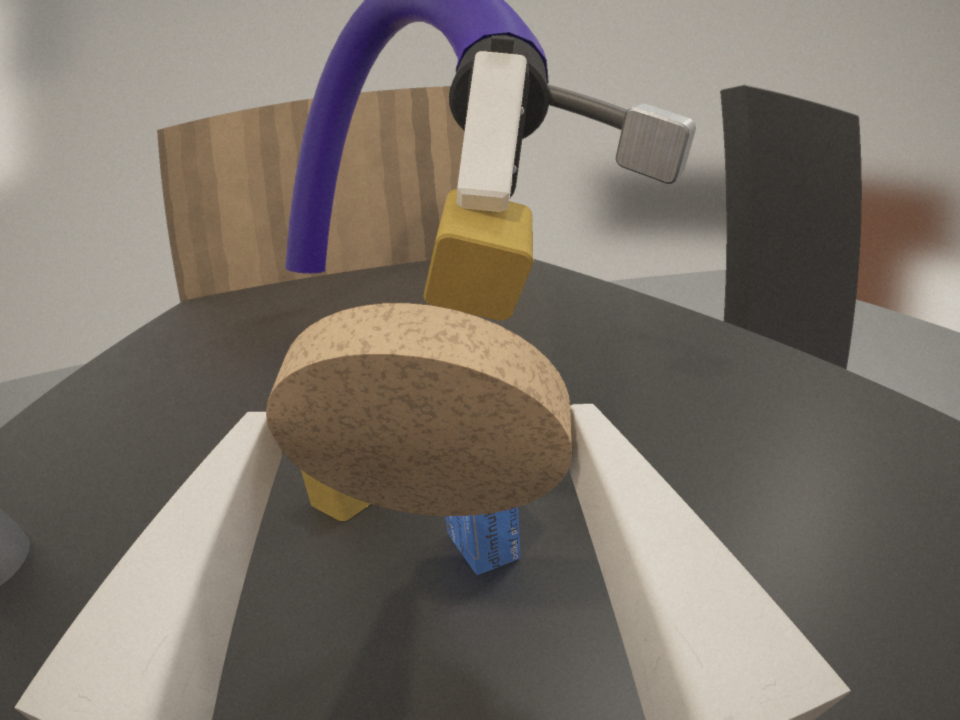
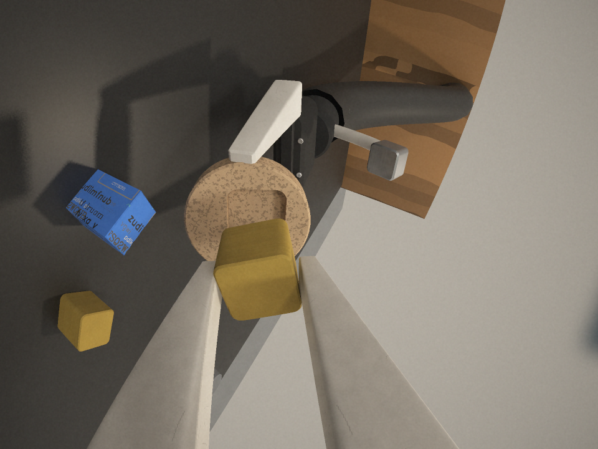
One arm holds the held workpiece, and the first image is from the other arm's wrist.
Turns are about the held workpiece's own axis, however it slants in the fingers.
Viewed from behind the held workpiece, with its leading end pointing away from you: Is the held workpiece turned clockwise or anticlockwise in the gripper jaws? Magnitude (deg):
anticlockwise, 10°
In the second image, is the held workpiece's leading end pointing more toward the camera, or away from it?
away
